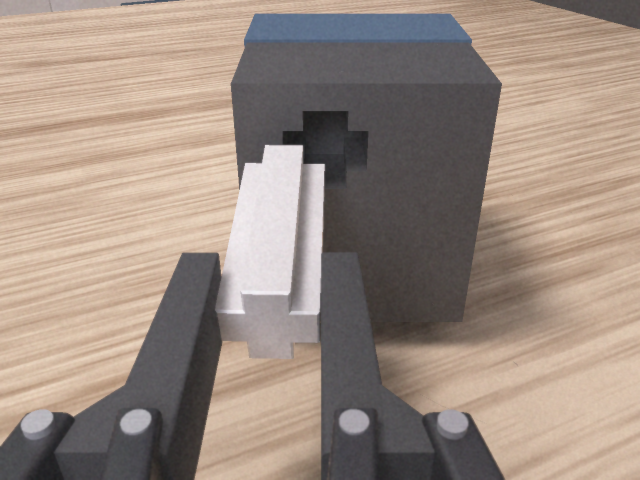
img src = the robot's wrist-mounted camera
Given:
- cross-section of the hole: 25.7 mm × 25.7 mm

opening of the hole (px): [325, 151]
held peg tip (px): [285, 177]
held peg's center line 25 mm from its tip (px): [279, 232]
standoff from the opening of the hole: 8.3 mm
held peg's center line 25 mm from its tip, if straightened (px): [281, 220]
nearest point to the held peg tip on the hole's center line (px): [325, 163]
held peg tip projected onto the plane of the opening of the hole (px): [286, 165]
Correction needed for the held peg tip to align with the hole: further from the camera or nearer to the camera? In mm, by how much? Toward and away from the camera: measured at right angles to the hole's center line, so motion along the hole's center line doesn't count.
5.3 mm nearer
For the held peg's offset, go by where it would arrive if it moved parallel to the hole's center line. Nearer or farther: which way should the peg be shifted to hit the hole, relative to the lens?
Nearer
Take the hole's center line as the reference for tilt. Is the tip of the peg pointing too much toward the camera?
Yes
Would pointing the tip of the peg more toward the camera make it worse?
Yes
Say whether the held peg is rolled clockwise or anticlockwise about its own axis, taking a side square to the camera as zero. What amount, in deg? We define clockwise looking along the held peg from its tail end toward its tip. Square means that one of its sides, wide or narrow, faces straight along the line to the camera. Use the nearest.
8° anticlockwise
